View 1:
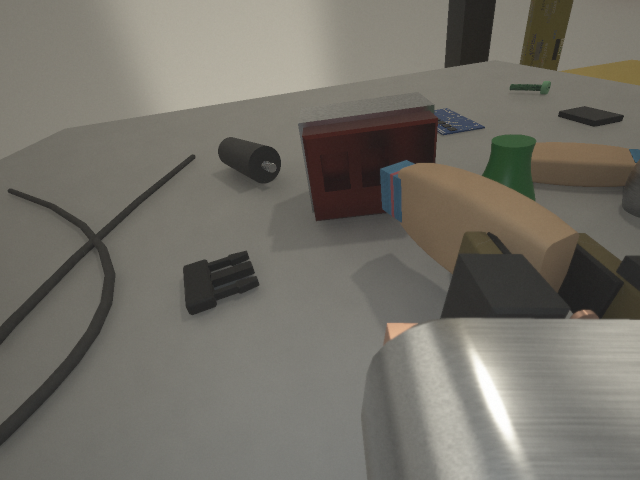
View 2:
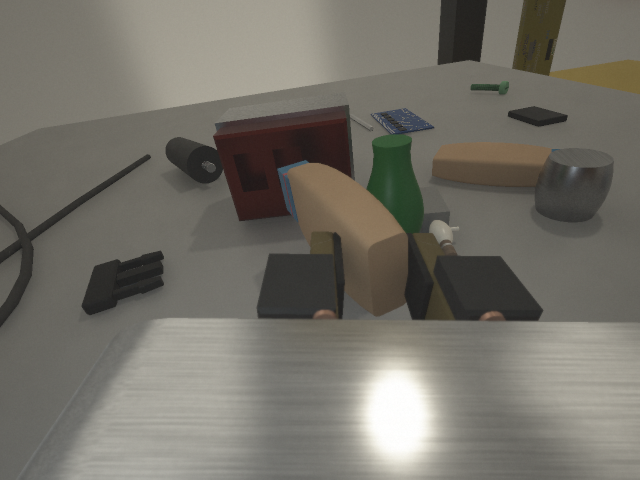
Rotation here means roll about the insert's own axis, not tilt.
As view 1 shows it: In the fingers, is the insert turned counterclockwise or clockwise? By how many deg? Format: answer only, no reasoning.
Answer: 10° counterclockwise

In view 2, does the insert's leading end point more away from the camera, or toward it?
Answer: away

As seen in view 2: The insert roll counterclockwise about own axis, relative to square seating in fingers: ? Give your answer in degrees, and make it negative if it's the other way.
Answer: 10
